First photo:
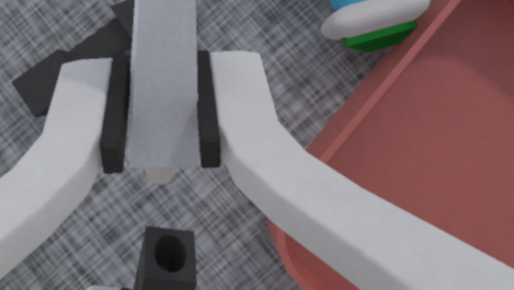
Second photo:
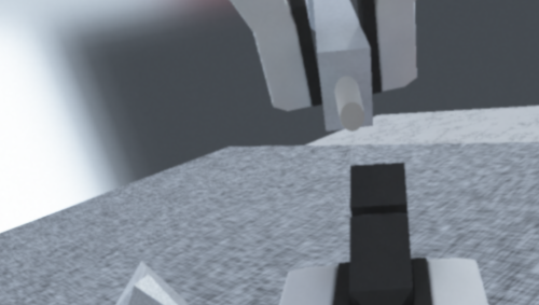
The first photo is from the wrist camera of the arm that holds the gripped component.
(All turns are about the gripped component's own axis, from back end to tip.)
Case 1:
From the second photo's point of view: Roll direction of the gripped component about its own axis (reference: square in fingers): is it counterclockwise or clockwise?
clockwise

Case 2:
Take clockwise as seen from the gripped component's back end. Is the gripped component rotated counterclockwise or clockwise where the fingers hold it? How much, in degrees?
3° counterclockwise
